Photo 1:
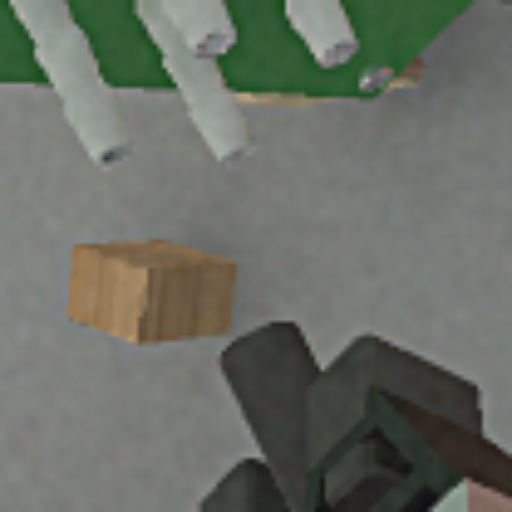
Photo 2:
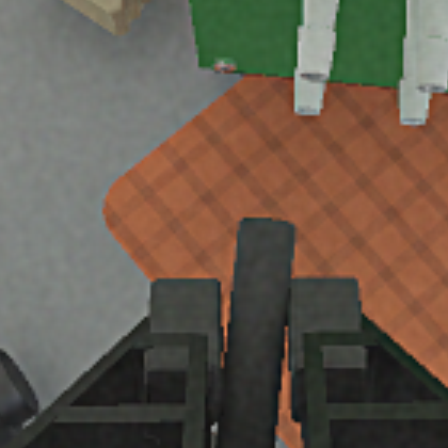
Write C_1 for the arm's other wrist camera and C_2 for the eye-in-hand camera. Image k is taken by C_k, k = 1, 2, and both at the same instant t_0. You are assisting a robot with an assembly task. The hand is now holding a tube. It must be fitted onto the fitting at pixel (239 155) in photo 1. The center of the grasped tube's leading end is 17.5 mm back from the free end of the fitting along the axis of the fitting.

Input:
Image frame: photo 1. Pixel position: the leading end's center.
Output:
[256, 342]

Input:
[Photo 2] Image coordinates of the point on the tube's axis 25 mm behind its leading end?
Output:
[248, 410]

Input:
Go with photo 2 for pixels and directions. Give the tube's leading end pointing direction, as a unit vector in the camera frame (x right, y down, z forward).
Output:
[0.10, -0.99, 0.13]

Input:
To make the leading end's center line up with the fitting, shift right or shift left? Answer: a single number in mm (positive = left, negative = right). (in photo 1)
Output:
-6.3

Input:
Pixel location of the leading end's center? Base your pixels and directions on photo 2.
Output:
[267, 222]

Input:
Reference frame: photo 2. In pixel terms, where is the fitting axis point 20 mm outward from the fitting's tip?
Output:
[293, 250]

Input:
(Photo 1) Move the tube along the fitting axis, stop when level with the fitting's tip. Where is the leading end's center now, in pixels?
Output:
[175, 180]

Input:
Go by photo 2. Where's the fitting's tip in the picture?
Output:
[307, 111]

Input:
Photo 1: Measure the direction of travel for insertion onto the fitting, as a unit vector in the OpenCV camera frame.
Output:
[-0.44, -0.86, 0.26]

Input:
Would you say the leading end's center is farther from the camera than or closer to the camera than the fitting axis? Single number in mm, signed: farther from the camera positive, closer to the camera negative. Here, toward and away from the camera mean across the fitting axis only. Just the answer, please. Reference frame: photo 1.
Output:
-1.4

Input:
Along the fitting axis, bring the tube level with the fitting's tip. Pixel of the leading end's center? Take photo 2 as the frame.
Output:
[280, 97]

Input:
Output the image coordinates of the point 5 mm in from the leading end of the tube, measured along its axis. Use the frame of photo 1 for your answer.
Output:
[281, 390]

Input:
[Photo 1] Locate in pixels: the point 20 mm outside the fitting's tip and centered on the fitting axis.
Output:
[334, 338]

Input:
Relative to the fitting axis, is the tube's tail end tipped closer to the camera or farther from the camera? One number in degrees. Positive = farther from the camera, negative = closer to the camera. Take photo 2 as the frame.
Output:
0

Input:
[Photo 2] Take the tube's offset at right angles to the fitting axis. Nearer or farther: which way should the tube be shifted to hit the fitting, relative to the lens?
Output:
Farther

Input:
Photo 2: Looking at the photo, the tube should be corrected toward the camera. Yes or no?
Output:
No
